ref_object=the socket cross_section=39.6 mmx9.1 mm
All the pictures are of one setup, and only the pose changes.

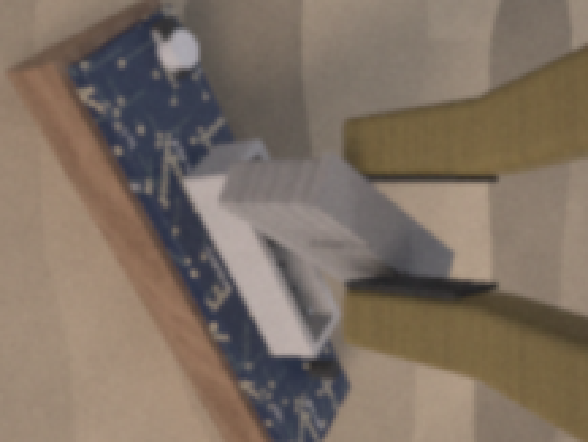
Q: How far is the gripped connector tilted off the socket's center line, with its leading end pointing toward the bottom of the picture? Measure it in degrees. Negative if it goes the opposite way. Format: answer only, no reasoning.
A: -5
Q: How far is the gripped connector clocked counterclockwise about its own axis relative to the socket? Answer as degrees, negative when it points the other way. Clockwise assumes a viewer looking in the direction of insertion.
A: 31
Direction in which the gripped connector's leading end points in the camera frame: [-0.78, 0.00, 0.63]

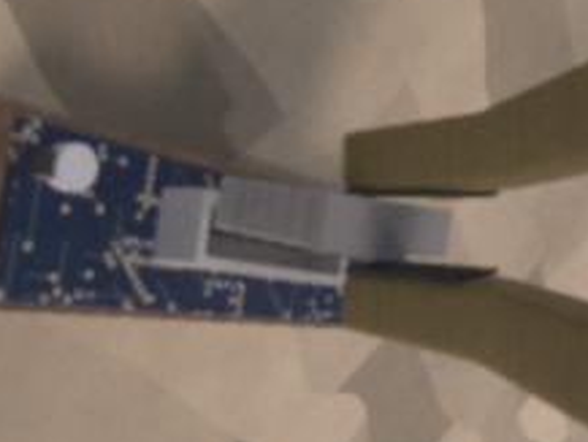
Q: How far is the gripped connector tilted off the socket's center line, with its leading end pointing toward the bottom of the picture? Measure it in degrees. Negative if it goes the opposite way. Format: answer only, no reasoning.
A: -7
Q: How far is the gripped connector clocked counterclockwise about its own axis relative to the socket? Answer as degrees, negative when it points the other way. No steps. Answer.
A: 5
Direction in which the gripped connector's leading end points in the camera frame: [-0.80, -0.12, 0.58]

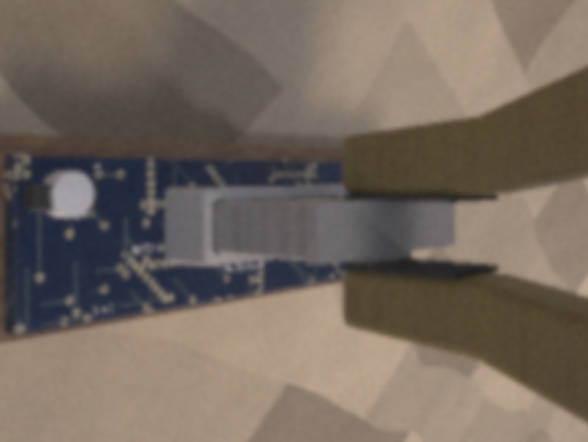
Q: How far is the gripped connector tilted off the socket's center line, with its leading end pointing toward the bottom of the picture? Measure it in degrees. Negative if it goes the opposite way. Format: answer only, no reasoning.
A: 0
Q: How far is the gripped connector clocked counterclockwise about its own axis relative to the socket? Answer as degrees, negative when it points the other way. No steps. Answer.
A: 0
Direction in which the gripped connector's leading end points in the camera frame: [-0.78, 0.00, 0.63]

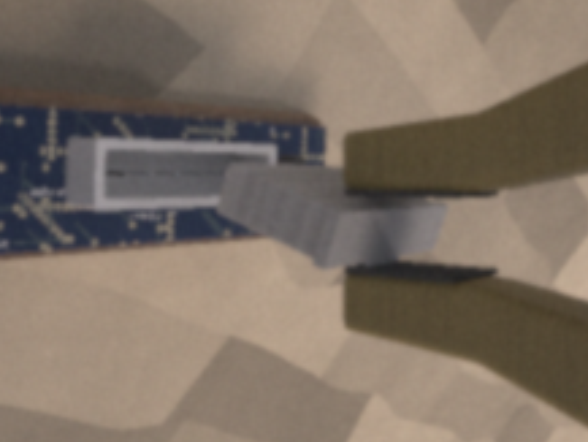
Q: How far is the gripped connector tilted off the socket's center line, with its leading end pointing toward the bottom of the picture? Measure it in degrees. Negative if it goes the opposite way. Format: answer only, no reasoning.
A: -17
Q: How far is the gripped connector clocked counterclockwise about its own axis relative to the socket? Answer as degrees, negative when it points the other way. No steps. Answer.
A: -3
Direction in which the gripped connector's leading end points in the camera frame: [-0.80, -0.35, 0.48]

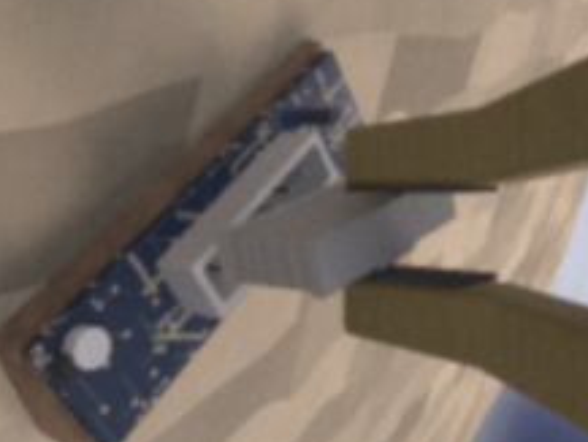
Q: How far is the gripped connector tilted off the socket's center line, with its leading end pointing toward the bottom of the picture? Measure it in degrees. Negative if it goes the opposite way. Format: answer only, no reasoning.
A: 0
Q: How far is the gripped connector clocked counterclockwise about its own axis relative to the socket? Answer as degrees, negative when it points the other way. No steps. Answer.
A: -22
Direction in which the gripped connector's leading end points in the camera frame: [-0.78, 0.00, 0.63]

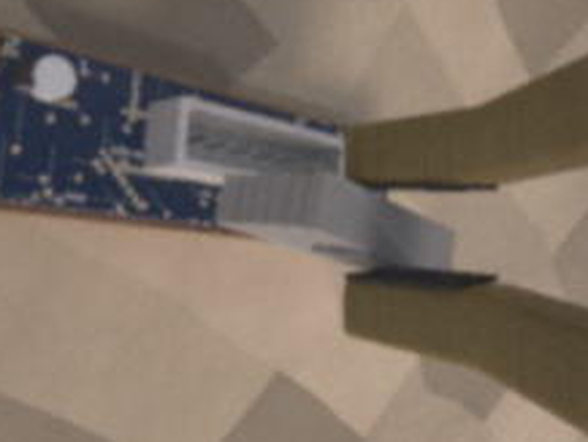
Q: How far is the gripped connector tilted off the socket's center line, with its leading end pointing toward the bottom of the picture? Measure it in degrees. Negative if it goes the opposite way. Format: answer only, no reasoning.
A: -3
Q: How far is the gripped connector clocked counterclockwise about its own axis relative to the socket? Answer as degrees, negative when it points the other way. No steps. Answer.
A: -8
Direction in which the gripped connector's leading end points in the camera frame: [-0.78, 0.00, 0.63]

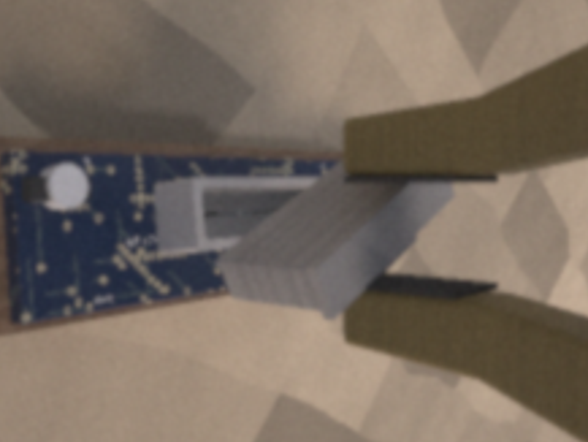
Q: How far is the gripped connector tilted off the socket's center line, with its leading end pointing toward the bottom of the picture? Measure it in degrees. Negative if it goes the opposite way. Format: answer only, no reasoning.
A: -7
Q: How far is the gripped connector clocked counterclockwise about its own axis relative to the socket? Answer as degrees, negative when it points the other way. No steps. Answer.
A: 26
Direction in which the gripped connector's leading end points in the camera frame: [-0.78, 0.00, 0.63]

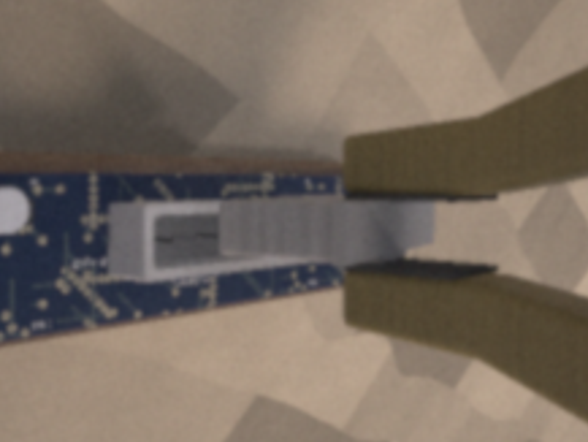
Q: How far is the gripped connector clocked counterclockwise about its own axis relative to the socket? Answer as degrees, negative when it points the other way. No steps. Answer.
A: 0
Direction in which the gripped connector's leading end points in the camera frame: [-0.90, -0.02, 0.43]
